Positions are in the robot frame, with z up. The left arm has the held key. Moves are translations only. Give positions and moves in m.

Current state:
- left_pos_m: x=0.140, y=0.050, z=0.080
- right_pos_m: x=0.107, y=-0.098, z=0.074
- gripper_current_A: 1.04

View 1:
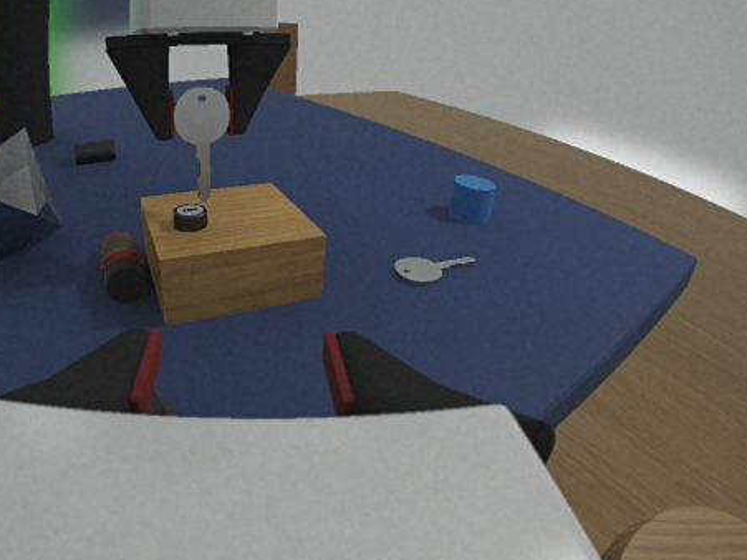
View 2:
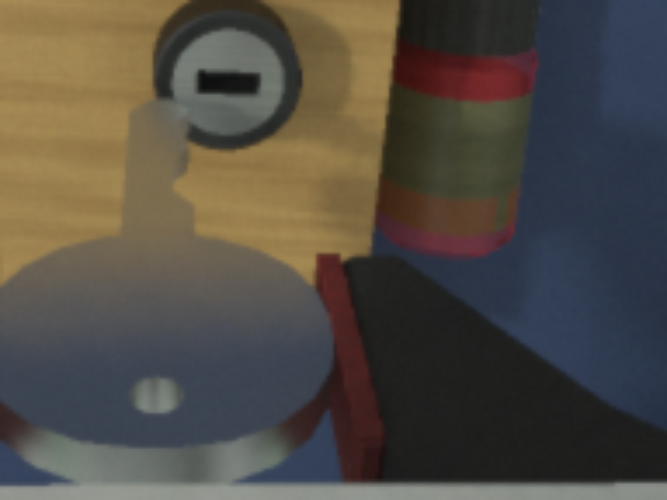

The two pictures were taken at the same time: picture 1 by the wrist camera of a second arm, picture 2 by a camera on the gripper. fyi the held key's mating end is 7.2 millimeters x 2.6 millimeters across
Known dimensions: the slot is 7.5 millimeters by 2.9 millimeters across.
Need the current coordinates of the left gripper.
x=0.140, y=0.050, z=0.080

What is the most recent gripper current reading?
1.04 A

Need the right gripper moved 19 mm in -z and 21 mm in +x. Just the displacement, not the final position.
x=0.021, y=0.000, z=-0.019
